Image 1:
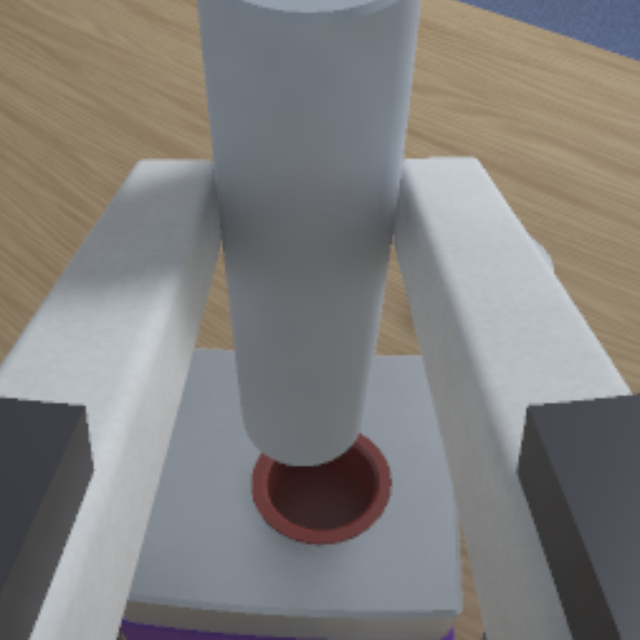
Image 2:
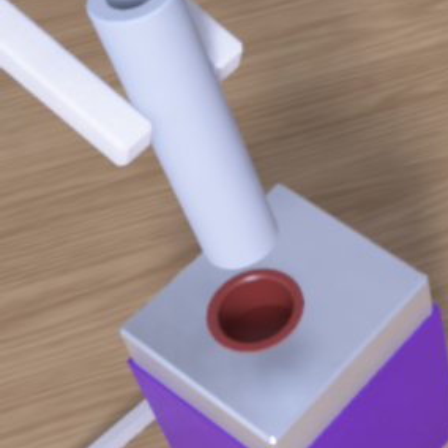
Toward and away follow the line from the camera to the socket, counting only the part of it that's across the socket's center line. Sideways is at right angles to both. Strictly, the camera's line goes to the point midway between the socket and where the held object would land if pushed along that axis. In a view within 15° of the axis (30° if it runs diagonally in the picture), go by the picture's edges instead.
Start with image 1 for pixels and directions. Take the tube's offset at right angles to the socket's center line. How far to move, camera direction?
1.4 mm away from the camera.

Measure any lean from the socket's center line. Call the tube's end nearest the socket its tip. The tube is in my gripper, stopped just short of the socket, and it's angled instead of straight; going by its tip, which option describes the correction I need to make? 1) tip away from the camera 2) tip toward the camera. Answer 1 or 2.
2

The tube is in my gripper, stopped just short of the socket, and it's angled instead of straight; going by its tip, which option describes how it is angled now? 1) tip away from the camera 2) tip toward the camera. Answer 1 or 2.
1

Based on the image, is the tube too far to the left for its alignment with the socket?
Yes

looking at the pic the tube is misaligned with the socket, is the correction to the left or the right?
to the right

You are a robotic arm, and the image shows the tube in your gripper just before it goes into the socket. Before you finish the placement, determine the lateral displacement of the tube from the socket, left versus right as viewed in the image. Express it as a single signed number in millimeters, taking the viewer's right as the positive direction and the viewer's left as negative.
-4.6 mm
